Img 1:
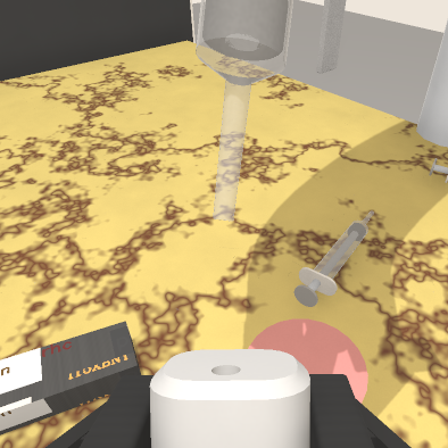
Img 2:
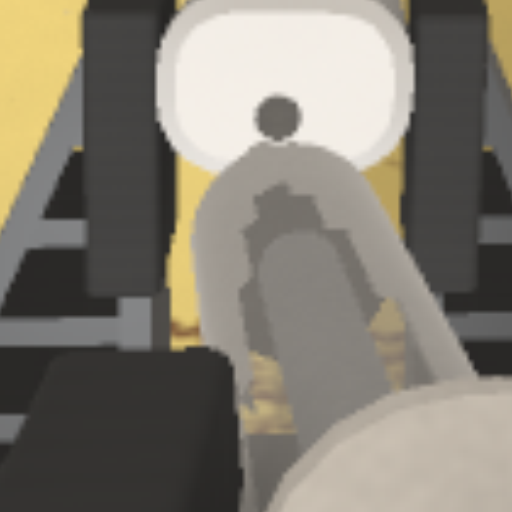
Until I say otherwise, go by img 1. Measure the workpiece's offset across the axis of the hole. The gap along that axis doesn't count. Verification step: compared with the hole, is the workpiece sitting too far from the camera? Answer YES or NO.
YES
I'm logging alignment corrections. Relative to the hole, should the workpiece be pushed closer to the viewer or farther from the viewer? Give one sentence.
It should be pushed closer to the viewer.
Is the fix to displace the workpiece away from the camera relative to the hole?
No
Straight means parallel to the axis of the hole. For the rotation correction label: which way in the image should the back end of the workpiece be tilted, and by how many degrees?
Left, 7°
